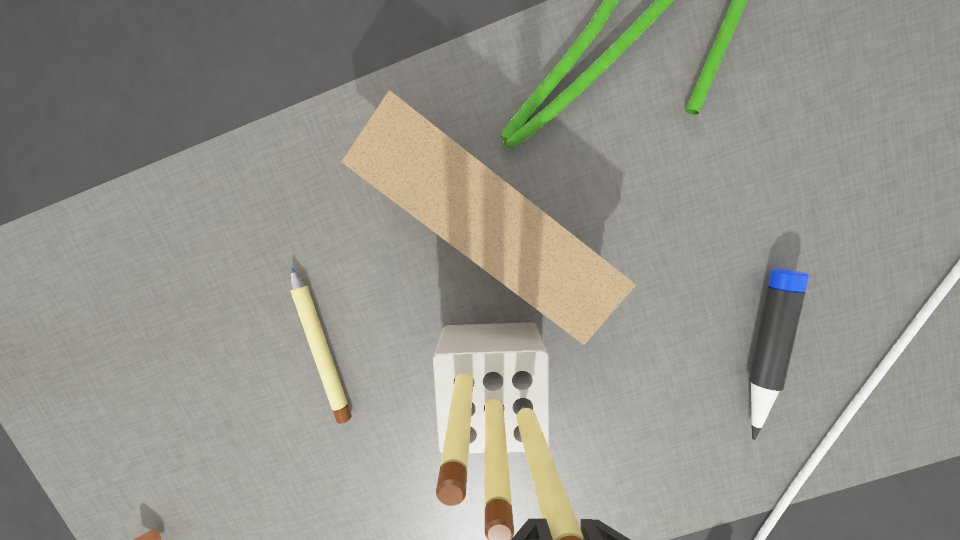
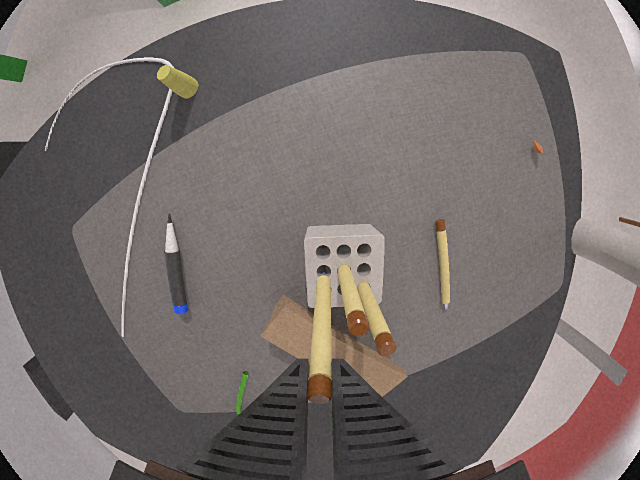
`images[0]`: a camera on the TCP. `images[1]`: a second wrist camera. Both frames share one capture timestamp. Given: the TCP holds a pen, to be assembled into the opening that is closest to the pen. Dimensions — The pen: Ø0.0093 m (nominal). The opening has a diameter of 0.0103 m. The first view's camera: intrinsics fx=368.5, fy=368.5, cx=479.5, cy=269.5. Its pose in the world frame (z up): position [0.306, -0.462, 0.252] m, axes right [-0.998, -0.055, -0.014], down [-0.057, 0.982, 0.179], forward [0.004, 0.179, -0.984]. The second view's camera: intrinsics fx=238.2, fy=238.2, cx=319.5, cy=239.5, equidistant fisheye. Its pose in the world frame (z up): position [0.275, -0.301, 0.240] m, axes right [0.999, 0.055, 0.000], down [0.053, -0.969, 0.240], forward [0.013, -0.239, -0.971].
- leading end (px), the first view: (522, 406)
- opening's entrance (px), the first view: (522, 407)
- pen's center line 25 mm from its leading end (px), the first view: (530, 430)
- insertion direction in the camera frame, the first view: [0.01, -0.18, 0.98]
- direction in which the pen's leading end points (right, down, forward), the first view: [-0.02, -0.04, 1.00]
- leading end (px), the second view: (323, 272)
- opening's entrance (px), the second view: (323, 271)
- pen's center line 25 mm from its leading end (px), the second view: (323, 292)
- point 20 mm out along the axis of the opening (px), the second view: (324, 283)
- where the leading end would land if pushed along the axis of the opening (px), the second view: (323, 272)
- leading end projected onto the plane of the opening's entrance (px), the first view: (522, 406)
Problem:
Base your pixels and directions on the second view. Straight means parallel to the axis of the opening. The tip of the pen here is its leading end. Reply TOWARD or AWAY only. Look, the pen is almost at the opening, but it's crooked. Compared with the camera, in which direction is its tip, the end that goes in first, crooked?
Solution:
TOWARD
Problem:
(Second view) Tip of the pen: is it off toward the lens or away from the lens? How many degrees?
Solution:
Toward the lens, 8°
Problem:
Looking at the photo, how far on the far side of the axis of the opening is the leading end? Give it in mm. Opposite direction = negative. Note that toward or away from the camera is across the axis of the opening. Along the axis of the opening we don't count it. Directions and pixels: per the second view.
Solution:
0
